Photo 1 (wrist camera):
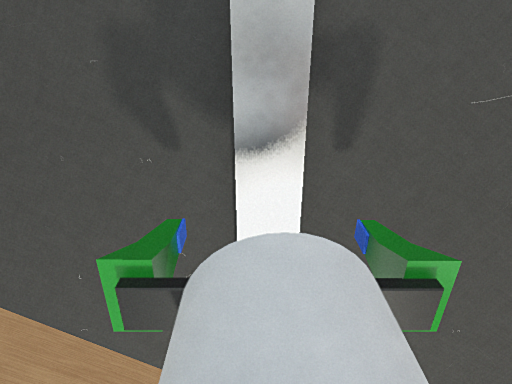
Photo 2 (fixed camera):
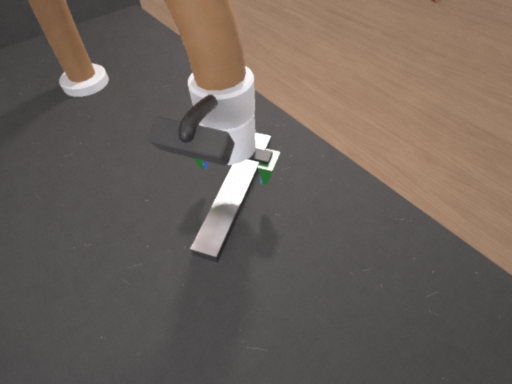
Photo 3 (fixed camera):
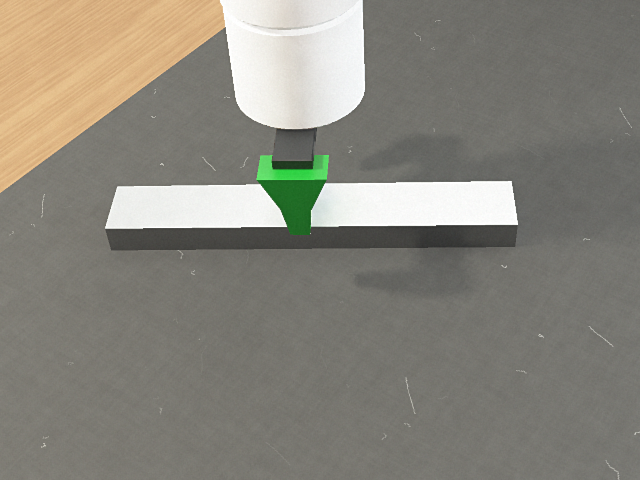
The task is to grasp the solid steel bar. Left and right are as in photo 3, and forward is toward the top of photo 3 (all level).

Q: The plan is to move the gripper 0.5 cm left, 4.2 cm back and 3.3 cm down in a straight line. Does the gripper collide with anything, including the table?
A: Yes
